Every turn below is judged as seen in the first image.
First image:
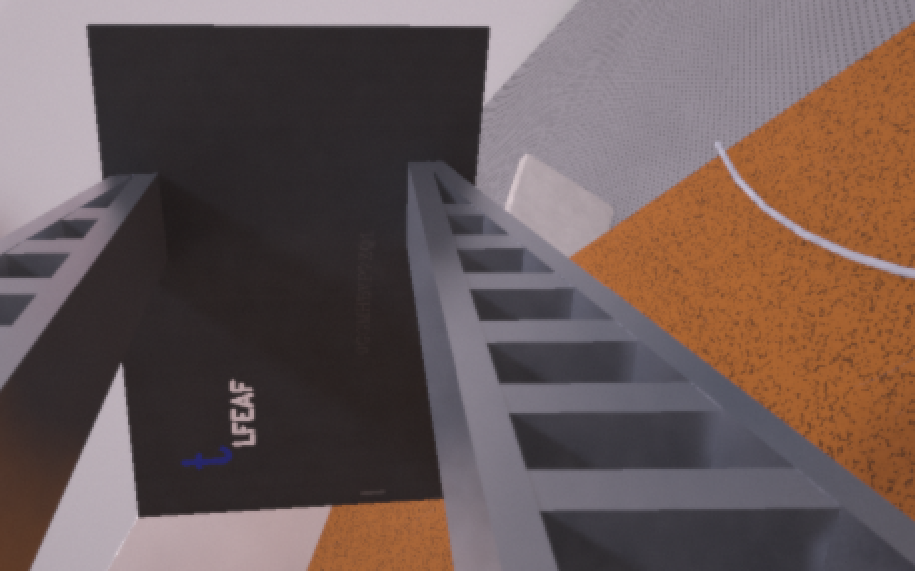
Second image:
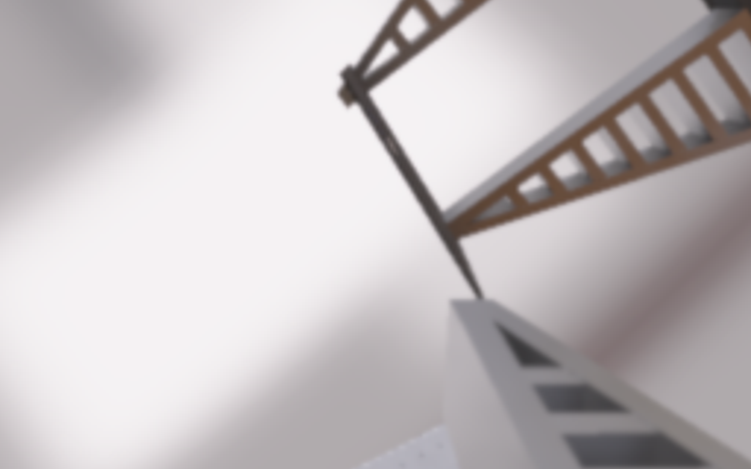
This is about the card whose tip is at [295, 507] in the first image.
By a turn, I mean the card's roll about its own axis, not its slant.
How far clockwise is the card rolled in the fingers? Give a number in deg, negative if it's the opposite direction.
-5

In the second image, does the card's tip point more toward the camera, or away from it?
toward

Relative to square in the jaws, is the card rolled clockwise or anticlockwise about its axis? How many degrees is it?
anticlockwise, 5°
